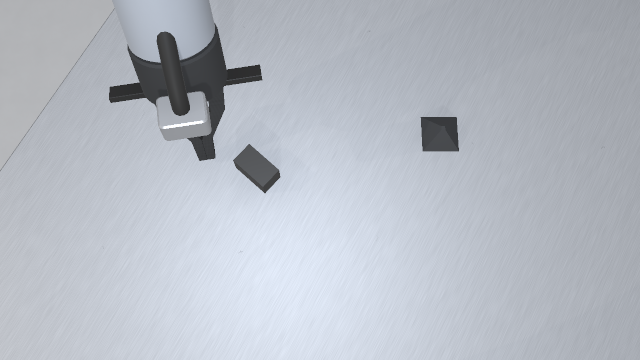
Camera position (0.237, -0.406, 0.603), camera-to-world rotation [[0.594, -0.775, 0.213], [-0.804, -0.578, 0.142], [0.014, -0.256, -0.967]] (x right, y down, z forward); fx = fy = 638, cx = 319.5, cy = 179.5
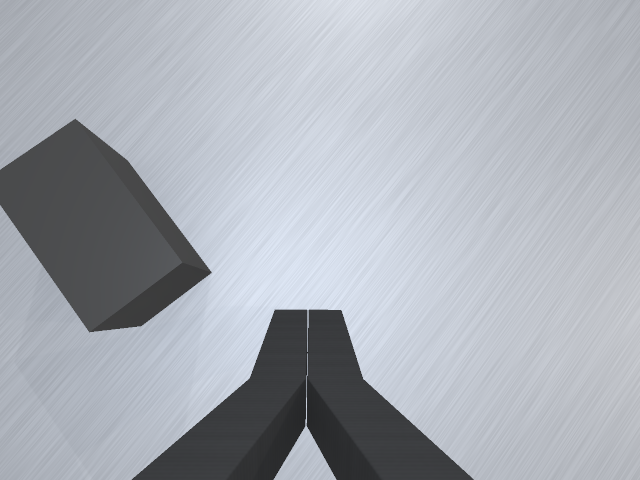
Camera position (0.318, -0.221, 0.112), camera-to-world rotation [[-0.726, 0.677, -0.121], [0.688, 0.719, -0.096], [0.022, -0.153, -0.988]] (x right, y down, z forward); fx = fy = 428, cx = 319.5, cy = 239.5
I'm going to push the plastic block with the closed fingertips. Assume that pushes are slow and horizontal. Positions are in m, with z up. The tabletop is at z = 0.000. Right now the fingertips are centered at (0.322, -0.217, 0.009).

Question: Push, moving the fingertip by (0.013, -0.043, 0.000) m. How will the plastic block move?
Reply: It slides, and turns counterclockwise by about 10° (seen from above).

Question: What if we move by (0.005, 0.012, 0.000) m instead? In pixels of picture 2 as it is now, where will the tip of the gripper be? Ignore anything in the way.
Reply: (325, 382)

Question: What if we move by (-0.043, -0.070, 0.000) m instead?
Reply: (244, 19)

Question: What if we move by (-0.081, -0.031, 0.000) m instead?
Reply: (449, 30)
